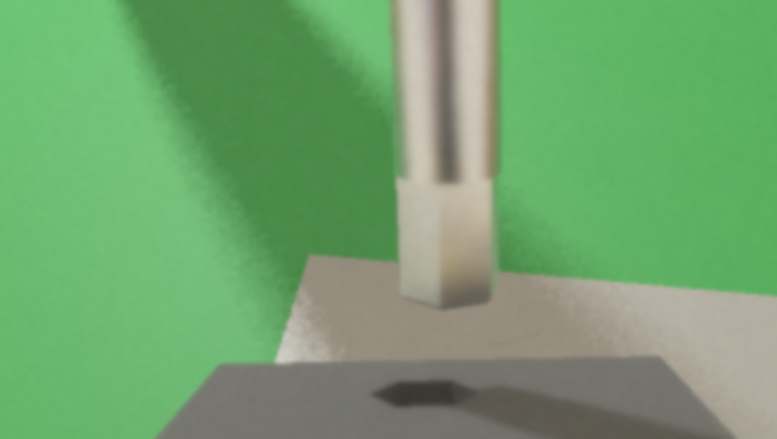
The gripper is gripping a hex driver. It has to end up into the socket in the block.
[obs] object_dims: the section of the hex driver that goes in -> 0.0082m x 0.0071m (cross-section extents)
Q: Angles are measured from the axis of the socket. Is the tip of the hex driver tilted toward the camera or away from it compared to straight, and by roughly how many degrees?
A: Away from the camera, 11°
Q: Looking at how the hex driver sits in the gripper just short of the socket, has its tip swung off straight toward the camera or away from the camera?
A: Its tip has swung 11° away from the camera.
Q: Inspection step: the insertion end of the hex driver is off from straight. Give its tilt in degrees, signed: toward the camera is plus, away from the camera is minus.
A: -11°
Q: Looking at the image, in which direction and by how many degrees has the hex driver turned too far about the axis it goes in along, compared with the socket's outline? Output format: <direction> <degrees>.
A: counterclockwise 19
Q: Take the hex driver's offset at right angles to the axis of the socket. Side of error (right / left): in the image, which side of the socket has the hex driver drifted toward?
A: Right
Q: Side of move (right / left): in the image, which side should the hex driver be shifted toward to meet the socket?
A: Left
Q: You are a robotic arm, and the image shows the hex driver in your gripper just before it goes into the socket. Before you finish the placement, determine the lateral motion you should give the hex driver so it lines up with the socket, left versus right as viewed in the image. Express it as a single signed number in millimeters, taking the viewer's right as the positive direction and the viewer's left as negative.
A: -2.2 mm
